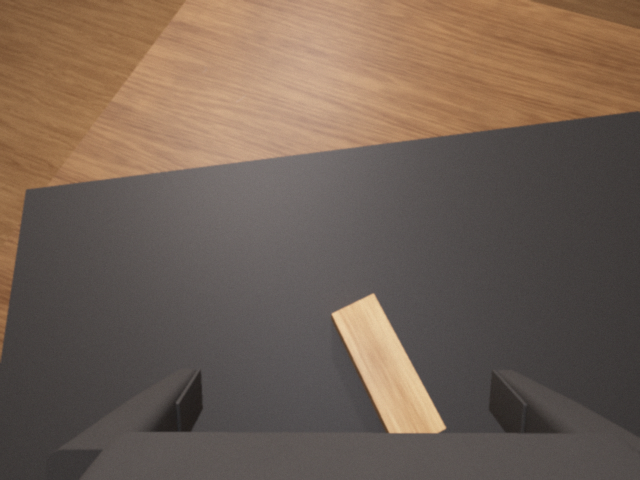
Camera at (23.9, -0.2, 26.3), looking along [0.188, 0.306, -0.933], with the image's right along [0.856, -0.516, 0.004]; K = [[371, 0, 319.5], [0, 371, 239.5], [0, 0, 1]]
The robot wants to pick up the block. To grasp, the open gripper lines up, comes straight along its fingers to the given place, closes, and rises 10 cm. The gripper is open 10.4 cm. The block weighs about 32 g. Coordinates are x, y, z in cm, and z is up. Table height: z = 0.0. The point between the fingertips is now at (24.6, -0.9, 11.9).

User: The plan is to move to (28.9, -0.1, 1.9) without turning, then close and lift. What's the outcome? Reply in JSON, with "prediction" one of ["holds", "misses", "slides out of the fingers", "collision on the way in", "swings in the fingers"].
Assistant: {"prediction": "slides out of the fingers"}

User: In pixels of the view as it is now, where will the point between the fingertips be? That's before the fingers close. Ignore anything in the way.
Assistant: (385, 338)

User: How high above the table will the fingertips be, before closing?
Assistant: 1.9 cm

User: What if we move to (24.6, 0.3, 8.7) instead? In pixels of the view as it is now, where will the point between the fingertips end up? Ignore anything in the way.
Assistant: (326, 362)

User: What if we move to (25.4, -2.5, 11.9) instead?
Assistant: (388, 419)

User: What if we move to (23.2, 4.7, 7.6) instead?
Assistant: (258, 302)

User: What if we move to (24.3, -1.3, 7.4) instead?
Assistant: (338, 398)

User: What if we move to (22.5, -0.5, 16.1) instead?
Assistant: (275, 425)

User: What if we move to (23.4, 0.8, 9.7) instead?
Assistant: (297, 368)

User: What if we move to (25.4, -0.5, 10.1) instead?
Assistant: (354, 368)
